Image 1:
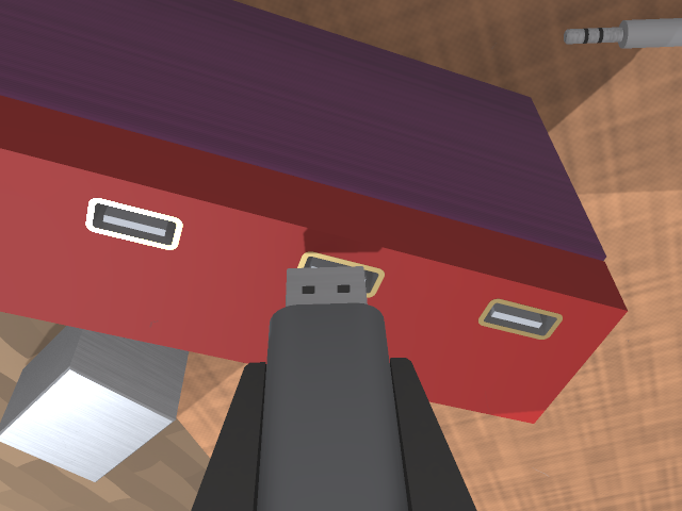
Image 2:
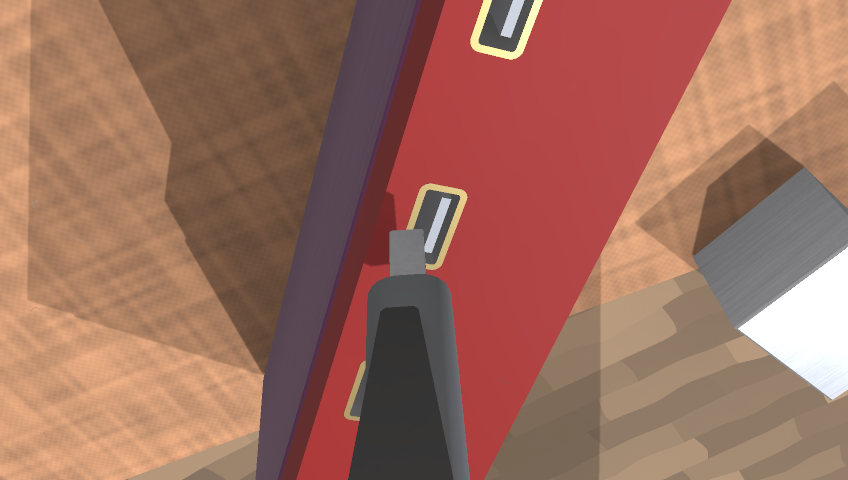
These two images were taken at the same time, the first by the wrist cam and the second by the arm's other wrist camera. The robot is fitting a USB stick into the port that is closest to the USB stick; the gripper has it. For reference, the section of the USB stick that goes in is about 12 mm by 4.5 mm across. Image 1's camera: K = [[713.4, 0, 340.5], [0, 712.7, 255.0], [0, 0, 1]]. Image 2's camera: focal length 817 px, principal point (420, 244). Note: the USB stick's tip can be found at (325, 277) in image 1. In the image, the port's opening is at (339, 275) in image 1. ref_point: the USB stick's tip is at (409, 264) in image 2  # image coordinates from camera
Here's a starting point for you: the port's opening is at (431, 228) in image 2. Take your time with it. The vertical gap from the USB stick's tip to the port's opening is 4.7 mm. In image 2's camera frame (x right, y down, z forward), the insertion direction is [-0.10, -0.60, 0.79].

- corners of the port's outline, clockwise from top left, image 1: (308, 255), (379, 273), (369, 293), (299, 277)
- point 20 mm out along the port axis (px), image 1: (342, 366)
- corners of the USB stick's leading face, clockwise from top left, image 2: (389, 229), (423, 227), (427, 296), (396, 298)
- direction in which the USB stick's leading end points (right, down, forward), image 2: [-0.04, -0.59, 0.80]
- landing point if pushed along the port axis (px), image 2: (406, 243)
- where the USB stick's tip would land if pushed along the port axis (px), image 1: (325, 258)
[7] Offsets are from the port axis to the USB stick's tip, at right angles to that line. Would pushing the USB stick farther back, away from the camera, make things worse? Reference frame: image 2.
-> Yes
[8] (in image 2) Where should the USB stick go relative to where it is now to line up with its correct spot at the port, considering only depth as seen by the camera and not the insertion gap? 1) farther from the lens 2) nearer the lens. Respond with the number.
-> 2
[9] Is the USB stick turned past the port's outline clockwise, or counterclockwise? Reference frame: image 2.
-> counterclockwise
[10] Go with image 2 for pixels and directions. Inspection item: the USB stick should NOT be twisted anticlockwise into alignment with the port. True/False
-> True
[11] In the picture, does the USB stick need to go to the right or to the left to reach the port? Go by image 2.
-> It needs to go to the right.
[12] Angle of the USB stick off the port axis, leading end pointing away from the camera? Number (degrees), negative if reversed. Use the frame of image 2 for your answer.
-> 1
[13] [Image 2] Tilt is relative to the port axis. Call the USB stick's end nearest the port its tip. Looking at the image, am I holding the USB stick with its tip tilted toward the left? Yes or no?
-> No
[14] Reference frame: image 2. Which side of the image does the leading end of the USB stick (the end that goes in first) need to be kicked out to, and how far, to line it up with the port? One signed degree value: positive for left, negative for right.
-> 3°
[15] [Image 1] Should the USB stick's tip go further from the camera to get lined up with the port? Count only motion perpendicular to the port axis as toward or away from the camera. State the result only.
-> yes
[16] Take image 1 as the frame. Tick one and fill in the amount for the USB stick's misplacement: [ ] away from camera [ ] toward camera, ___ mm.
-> Toward camera, 3.6 mm
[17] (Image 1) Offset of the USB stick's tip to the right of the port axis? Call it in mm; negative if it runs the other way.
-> -2.3
